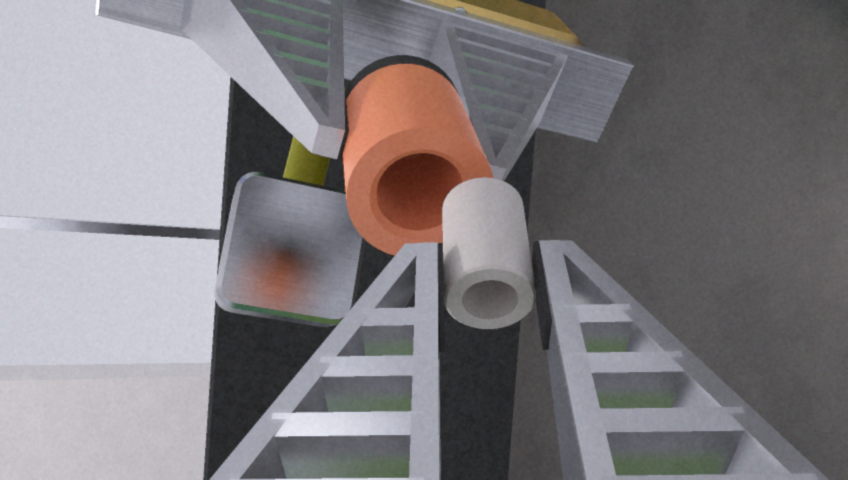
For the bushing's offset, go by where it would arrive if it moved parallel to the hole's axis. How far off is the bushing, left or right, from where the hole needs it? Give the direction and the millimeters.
8.2 mm right

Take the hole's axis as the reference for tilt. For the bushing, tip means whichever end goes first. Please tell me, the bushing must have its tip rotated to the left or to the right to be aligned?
To the left.

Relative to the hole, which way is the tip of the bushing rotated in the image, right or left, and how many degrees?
Right, 10 degrees

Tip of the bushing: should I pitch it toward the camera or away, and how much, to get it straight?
Away, 6°

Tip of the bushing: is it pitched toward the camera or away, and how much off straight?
Toward, 6°
